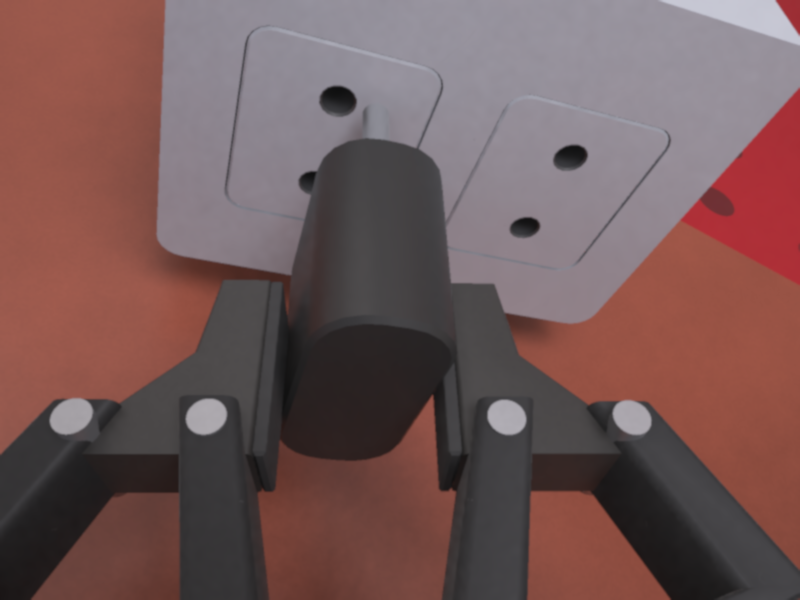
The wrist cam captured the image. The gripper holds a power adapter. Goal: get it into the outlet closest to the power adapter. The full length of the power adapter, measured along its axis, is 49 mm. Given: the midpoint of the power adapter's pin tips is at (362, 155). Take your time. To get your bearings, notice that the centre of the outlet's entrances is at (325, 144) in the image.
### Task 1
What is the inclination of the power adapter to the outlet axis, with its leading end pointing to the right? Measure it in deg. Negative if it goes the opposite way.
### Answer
0
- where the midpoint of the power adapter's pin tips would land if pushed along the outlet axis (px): (362, 148)
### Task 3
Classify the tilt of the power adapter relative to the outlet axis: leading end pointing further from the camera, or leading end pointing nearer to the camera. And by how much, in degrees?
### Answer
nearer, 1°
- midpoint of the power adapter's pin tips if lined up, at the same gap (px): (325, 151)
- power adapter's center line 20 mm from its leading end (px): (361, 240)
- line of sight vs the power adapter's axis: 41°
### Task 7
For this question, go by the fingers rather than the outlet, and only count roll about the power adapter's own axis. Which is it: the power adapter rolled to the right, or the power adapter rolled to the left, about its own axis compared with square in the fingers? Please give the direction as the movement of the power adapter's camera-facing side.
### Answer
right
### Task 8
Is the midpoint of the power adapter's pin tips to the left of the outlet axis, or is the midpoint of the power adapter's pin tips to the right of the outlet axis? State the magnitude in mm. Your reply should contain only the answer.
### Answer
right, 6.4 mm
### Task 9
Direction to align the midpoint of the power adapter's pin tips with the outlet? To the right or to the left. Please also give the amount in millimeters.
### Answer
left, 6.4 mm
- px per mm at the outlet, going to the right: 5.7
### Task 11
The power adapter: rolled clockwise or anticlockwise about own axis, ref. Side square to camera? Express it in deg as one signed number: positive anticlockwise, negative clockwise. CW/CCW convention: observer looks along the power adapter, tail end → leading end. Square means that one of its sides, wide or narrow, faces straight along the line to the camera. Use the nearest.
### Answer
-13
